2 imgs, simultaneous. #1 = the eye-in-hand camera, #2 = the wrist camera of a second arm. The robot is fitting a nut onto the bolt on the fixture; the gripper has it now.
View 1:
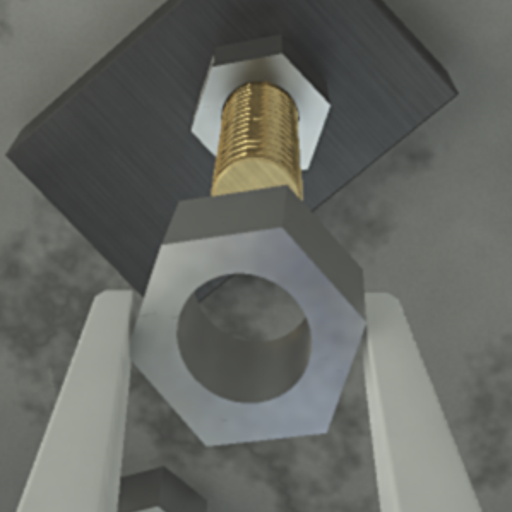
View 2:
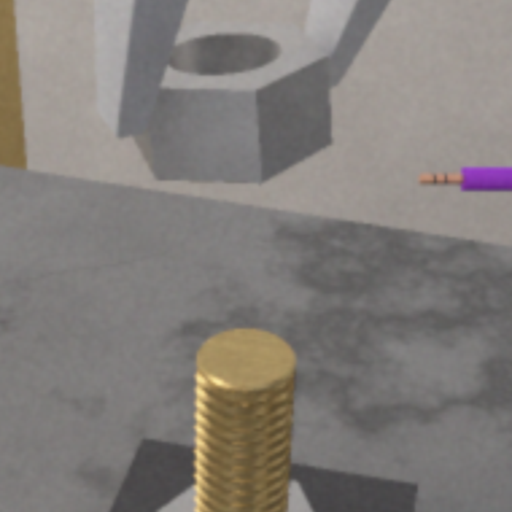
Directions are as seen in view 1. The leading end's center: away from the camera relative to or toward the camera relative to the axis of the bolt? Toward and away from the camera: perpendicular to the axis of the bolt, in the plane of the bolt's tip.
Toward
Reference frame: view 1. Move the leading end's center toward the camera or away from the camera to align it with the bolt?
Away
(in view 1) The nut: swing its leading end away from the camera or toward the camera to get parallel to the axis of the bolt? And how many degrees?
Toward, 4°
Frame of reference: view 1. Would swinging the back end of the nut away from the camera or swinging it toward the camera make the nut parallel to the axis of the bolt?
Away
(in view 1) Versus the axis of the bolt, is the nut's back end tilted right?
No
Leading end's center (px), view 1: (253,283)
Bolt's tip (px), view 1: (256,200)
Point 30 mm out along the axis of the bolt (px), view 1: (252,302)
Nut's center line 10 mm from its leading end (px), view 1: (246,322)
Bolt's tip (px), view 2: (246,356)
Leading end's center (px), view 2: (230,142)
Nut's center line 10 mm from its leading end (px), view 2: (225,77)
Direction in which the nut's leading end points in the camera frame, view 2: [0.06, 0.89, 0.46]
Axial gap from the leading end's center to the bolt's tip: 34.6 mm
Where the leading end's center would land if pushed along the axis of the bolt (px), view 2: (226,337)
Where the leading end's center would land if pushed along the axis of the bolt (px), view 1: (257,169)
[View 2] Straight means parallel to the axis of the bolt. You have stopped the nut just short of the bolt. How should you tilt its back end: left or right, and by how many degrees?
Right, 5°
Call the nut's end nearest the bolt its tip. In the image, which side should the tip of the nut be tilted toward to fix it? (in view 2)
Left
